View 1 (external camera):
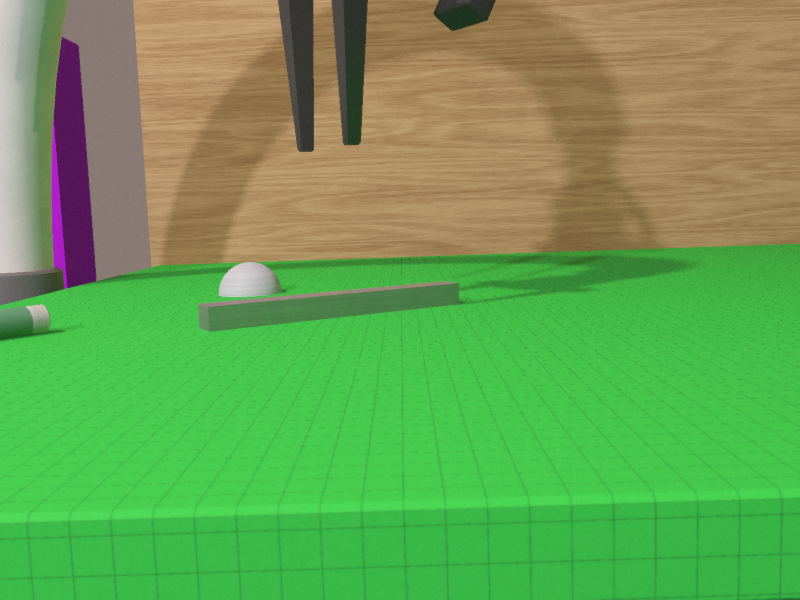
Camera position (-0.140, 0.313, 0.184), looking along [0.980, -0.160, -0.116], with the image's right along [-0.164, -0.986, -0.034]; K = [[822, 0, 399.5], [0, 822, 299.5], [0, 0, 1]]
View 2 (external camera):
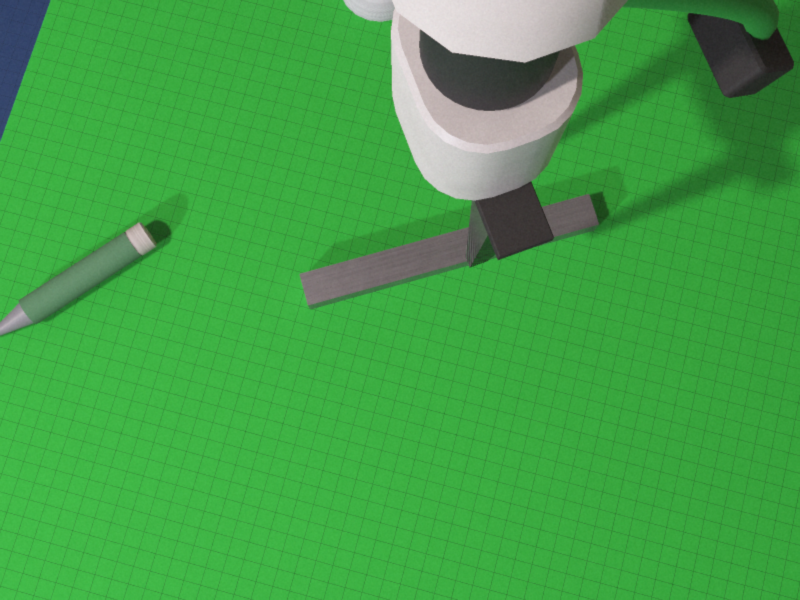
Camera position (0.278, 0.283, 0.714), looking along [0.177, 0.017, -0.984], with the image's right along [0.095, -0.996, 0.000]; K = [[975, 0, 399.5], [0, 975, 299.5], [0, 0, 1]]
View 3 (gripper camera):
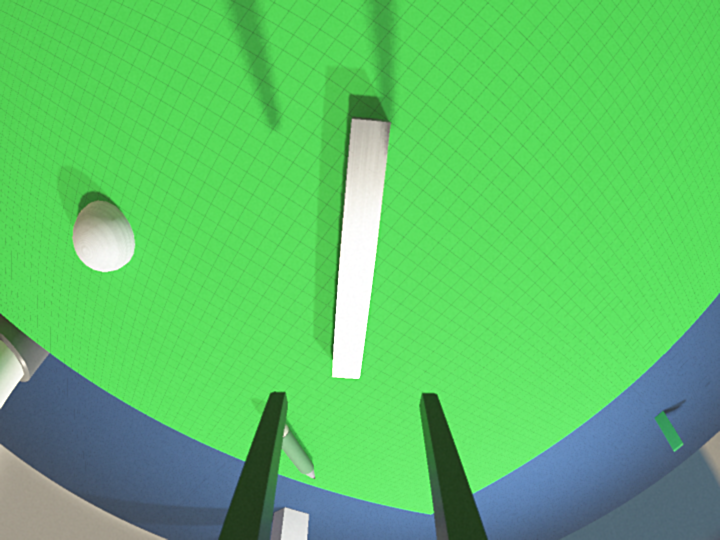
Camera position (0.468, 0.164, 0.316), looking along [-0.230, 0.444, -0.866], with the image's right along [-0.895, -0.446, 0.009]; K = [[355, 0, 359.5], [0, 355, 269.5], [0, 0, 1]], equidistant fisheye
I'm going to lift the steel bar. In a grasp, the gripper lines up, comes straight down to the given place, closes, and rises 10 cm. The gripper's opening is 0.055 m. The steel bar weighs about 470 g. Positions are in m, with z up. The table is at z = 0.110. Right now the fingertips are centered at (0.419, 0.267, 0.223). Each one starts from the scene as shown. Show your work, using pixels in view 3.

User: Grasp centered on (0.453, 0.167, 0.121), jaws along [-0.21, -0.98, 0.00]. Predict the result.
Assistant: Open fingertips: (348, 140) and (413, 64)
Their height above the table: 0.011 m
Way in: a finger hits the steel bar at (349, 152).
Answer: A finger hits the steel bar on the way in.

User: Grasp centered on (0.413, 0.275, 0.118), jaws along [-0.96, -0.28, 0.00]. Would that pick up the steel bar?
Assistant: Open fingertips: (315, 277) and (397, 289)
Their height above the table: 0.008 m
Way in: clear.
The fingers overlap it by 0.007 m from their tips.
Width at the pads: 0.021 m
Once gripped, the pads press on it about 5° from head-on.
Weight: about 470 g
Center of mass: (356, 268), 0.011 m horizontally from the middle of where it's gripped
The pads can hold that.
Answer: Yes.

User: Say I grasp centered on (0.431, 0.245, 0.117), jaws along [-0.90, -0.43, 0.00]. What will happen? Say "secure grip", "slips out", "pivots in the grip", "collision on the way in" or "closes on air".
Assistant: Open fingertips: (307, 233) and (397, 234)
Their height above the table: 0.007 m
Way in: clear.
The fingers overlap it by 0.009 m from their tips.
Width at the pads: 0.021 m
Once gripped, the pads press on it head-on.
Weight: about 470 g
Center of mass: (356, 268), 0.024 m horizontally from the middle of where it's gripped
The pads can hold that.
Answer: secure grip

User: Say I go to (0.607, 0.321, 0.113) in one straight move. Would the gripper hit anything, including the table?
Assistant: Path of the gripper's tip: (353, 399) to (97, 226)
Height above the table: 0.113 m to 0.003 m
After 0.177 m, a finger hits the dome at (91, 251).
Answer: Yes

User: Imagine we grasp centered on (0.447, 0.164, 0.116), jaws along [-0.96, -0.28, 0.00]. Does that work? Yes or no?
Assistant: Open fingertips: (340, 93) and (438, 113)
Their height above the table: 0.006 m
Way in: clear.
Between the pads: nothing. They close 0.005 m to the side of it.
Answer: No

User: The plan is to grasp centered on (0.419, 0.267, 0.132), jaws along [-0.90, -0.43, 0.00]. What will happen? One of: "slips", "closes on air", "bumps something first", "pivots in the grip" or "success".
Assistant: Open fingertips: (309, 281) and (399, 282)
Their height above the table: 0.022 m
Way in: clear.
Between the pads: nothing. They close 0.006 m short of it.
Answer: closes on air

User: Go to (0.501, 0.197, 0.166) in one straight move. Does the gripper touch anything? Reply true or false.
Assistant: Path of the gripper's tip: (353, 399) to (252, 125)
Height above the table: 0.113 m to 0.056 m
Nothing is in the way.
Answer: false

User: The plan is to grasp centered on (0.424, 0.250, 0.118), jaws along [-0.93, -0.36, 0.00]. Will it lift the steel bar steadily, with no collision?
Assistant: Open fingertips: (314, 242) and (401, 249)
Their height above the table: 0.008 m
Way in: clear.
The fingers overlap it by 0.008 m from their tips.
Width at the pads: 0.020 m
Once gripped, the pads press on it head-on.
Weight: about 470 g
Center of mass: (356, 268), 0.016 m horizontally from the middle of where it's gripped
The pads can hold that.
Answer: Yes.
